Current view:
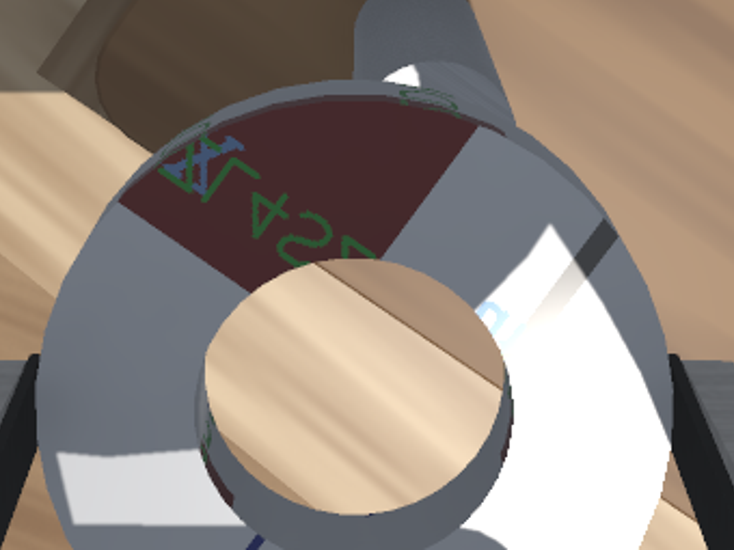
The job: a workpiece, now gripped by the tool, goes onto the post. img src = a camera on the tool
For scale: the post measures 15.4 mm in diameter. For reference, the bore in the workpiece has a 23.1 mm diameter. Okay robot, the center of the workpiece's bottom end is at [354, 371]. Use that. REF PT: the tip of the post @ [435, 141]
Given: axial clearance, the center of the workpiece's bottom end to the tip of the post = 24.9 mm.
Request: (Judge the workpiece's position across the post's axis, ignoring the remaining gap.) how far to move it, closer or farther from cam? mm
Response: closer, 9.8 mm
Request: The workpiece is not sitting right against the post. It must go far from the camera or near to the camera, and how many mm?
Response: Near to the camera, by 9.8 mm.
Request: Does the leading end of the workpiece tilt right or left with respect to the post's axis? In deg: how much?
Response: 0°
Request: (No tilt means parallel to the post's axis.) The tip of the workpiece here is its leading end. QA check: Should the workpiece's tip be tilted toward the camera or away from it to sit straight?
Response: The tip should be tilted 3° toward the camera.
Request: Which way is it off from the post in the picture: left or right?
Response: Left
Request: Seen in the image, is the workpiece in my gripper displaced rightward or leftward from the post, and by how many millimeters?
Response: Leftward, 8.4 mm
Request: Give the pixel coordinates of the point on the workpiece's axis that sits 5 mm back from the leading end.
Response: [354, 400]
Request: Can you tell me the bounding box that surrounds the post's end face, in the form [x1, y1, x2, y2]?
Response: [353, 61, 517, 219]
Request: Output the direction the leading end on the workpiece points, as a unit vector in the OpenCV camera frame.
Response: [0.01, -0.09, 1.00]
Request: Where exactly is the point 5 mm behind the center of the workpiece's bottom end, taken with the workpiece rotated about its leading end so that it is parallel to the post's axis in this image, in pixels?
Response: [354, 403]
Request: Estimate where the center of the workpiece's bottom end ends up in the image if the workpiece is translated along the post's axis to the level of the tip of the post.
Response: [354, 248]
